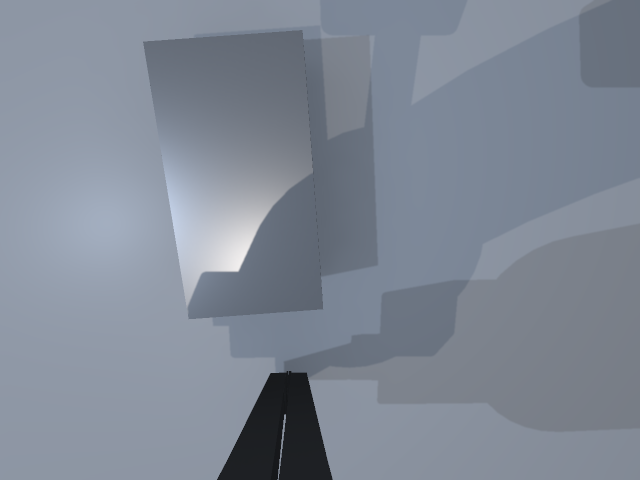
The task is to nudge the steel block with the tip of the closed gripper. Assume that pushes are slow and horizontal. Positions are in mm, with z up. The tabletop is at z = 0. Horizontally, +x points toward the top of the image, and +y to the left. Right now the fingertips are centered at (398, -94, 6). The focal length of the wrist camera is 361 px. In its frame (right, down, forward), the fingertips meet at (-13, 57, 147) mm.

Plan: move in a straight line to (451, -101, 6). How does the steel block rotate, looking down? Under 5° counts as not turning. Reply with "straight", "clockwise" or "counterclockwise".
counterclockwise

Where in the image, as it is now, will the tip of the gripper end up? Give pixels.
(306, 255)

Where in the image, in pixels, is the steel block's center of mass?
(250, 183)
